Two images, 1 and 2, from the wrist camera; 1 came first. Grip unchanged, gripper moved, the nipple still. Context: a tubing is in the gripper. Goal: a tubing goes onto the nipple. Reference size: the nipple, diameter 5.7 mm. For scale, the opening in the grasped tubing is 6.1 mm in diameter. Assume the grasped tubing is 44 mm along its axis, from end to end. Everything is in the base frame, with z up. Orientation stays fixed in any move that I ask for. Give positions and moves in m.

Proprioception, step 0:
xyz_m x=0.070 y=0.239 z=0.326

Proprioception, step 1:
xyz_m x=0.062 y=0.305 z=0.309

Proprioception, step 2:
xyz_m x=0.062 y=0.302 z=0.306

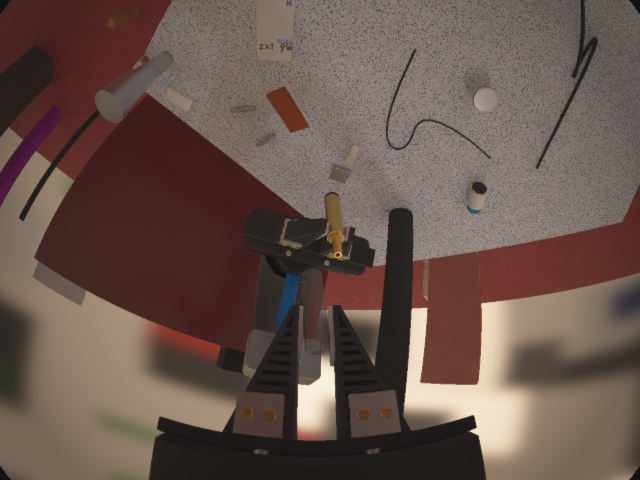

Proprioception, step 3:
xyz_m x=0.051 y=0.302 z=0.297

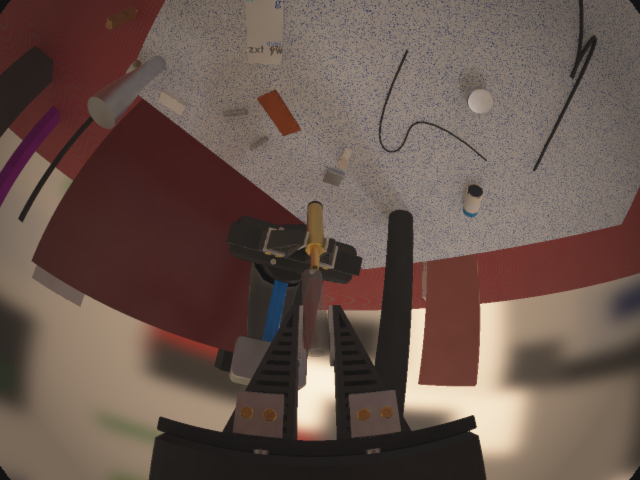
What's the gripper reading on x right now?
0.051
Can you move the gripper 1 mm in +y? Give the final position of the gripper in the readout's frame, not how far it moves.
x=0.051 y=0.303 z=0.297
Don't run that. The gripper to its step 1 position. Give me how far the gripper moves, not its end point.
x=0.011 y=0.003 z=0.012
